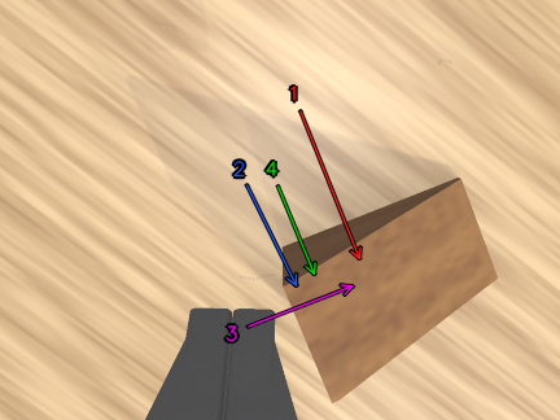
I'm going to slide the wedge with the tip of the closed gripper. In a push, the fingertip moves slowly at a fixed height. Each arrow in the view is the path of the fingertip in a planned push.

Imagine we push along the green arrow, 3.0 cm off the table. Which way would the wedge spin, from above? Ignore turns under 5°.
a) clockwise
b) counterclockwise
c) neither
b
